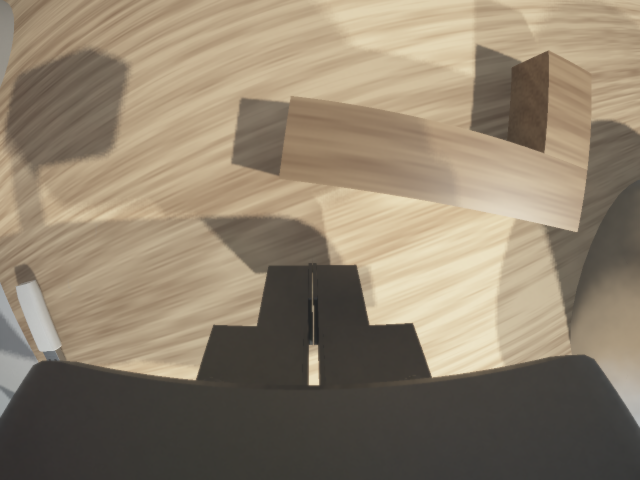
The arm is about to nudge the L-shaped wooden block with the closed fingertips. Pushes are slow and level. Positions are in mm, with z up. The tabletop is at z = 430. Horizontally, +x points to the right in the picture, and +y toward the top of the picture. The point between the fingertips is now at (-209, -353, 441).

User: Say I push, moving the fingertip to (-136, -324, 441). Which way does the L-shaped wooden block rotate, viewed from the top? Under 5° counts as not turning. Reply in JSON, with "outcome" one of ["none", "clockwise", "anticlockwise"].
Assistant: {"outcome": "anticlockwise"}
